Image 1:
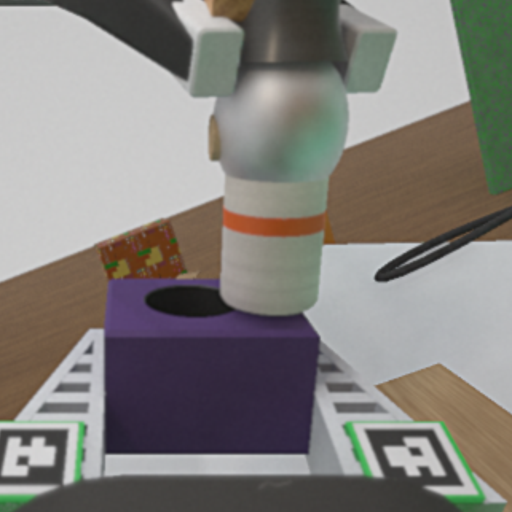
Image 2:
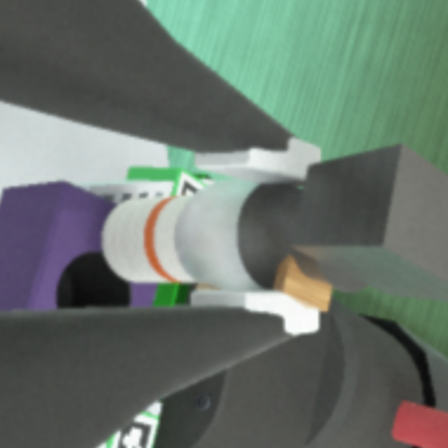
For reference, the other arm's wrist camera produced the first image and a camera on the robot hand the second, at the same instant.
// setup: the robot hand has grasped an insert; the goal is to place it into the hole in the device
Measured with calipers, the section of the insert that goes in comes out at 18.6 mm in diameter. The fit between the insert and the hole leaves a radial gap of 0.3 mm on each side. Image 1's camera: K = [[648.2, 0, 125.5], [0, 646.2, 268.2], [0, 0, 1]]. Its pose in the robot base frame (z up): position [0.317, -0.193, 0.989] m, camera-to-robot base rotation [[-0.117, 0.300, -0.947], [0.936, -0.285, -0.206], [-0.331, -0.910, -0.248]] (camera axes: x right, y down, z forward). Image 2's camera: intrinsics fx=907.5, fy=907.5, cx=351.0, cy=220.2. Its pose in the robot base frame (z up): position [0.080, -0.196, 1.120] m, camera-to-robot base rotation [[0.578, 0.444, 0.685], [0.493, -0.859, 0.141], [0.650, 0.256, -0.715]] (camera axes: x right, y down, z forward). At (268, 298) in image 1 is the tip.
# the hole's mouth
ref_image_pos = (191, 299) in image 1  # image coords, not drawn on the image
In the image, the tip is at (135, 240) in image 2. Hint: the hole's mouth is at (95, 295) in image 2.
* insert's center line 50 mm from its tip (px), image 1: (284, 26)
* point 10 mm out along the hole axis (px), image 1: (193, 253)
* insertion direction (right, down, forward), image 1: [0.00, 0.95, 0.30]
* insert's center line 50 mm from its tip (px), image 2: (298, 234)
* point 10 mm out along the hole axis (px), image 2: (123, 296)
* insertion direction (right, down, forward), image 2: [-0.78, 0.04, 0.63]
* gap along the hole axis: 2.2 mm
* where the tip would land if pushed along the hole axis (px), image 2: (129, 240)
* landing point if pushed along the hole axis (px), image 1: (267, 308)
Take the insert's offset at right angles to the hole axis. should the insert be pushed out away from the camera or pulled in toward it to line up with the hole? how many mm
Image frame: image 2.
pulled in toward the camera, 9.2 mm
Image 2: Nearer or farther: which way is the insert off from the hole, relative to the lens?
Farther
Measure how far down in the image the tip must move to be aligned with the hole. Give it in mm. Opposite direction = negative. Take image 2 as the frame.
12.2
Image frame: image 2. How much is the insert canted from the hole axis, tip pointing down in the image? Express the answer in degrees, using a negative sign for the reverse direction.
-1
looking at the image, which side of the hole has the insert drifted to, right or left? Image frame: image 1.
right
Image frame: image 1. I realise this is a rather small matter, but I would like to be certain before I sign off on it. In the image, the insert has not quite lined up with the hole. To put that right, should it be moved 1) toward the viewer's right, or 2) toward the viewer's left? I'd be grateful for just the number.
2
